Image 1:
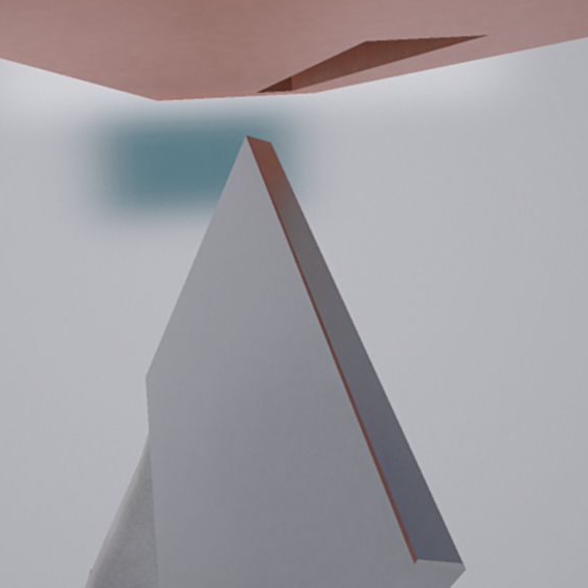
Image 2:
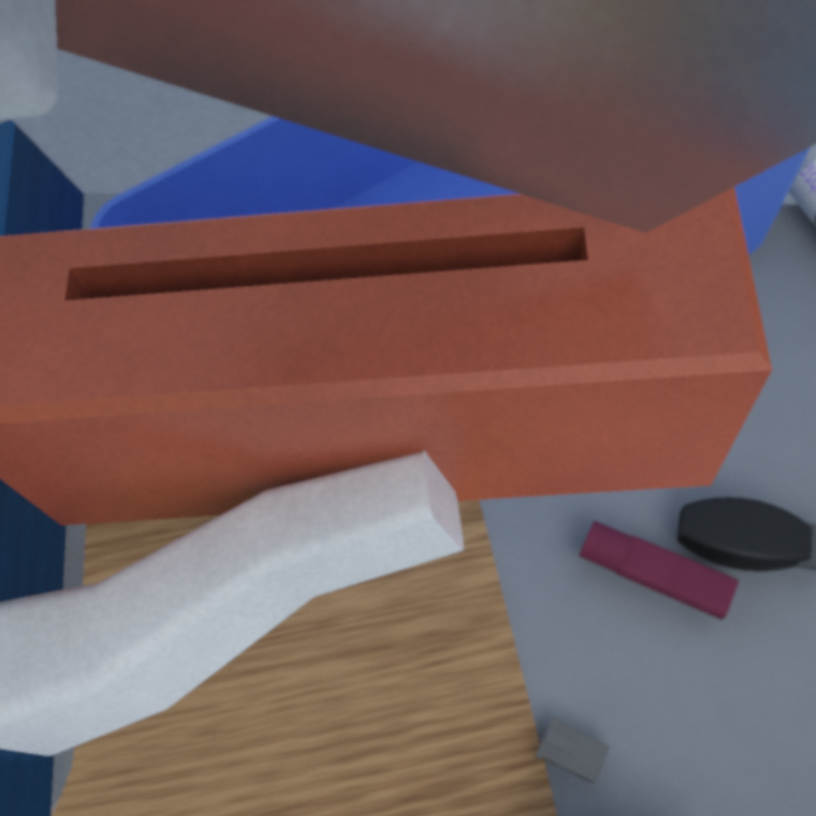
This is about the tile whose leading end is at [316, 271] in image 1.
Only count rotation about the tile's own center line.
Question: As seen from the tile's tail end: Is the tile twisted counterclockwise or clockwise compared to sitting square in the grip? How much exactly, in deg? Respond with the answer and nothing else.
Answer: clockwise, 15°
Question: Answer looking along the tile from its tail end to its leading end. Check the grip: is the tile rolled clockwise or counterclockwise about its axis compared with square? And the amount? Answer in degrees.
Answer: clockwise, 15°
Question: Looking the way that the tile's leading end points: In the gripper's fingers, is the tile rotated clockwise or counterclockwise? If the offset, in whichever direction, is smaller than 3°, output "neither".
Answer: clockwise
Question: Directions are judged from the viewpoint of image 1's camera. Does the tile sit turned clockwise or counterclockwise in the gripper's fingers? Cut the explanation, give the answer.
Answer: counterclockwise
